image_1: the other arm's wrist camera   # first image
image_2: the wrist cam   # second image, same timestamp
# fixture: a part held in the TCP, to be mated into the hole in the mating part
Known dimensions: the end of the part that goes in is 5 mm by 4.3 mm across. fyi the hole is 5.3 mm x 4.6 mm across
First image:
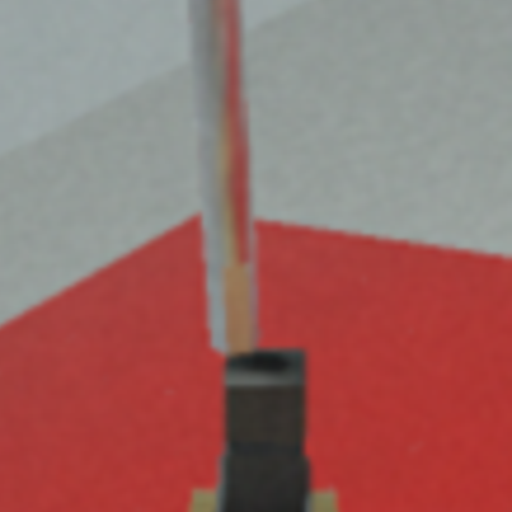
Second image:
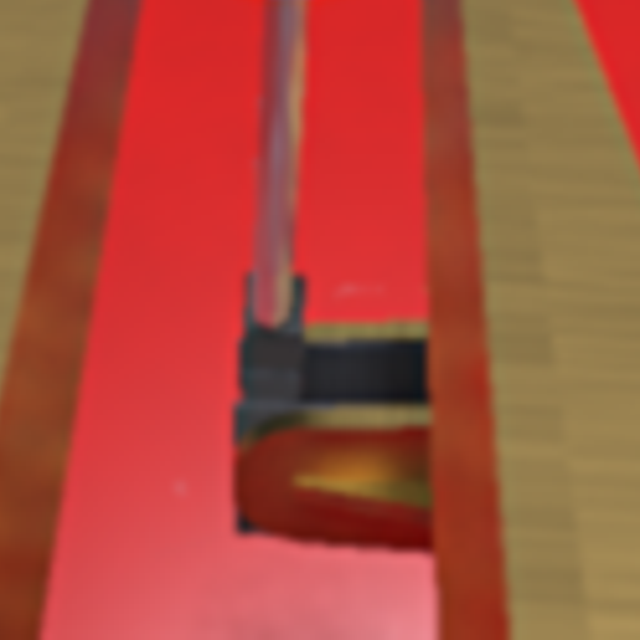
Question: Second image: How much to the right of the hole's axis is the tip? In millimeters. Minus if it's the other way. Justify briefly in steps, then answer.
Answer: Tip at [270, 311], hole at [275, 299]
Gap along the axis ≈ 1.7 mm
Pushed straight in, it lands at [270, 320]
Its miss has a component of 3.8 px to the left
Scale that way ≈ 7.99 px/mm
Offset = 3.8 / 7.99 = 0.5 mm
Answer: -0.5
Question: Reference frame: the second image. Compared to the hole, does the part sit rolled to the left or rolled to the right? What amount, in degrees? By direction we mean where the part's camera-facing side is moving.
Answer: Unclear from this view: probably between 10° left and 21° right. A closer look or another angle would help.
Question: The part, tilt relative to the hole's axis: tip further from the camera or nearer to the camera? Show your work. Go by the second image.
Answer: If it were straight, the part would be seen about 39° from end-on
It's seen about 36° from end-on
Its tail end leans 39 - 36 = 3° nearer to the camera, so its tip points further from the camera
Answer: Further
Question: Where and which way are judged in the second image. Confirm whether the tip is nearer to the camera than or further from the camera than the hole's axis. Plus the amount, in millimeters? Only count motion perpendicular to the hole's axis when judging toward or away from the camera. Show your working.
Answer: The second image: tip at [270, 311], hole at [275, 299]
The first image: tip at [236, 346], hole at [265, 363]
Let g be the gap along the axis, d the offset away from the second image's camera, and s the offset to the right in the second image
s ≈ -0.5 mm
In the second image it looks -1.3 mm out along the axis: 0.63 g + 0.78 d = -1.3
In the first image it looks 1.7 mm out along the axis: 0.88 g - 0.47 s = 1.7
Solving: g = 1.7 mm, d = -3.0 mm
Answer: Nearer, 3.0 mm
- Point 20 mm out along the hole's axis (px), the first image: [267, 179]
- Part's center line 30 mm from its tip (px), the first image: [218, 60]
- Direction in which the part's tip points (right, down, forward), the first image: [0.05, 0.89, 0.45]
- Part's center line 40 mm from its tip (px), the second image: [282, 82]
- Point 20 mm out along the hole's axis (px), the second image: [281, 184]
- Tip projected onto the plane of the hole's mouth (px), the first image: [236, 360]
